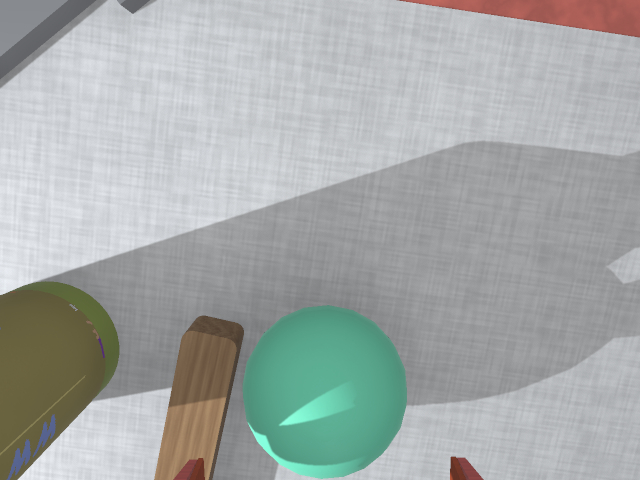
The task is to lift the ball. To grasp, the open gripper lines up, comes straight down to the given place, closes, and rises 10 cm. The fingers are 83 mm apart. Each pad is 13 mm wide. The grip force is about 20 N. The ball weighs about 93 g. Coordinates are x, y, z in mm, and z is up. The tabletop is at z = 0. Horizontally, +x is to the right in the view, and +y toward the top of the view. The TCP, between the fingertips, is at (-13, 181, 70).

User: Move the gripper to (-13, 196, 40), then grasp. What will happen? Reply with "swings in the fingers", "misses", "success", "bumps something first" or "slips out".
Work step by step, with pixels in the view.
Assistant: Open fingertips: (220, 389) and (430, 388)
Their height above the table: 40 mm
Way in: clear.
The fingers overlap it by 27 mm from their tips.
Width at the pads: 64 mm
Once gripped, the pads press on it about 10° from head-on.
Weight: about 93 g
Center of mass: (324, 387), 3 mm horizontally from the middle of where it's gripped
The pads can hold that.
Answer: success

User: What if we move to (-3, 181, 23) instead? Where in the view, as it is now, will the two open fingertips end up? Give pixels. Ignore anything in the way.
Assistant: (253, 403) and (443, 402)
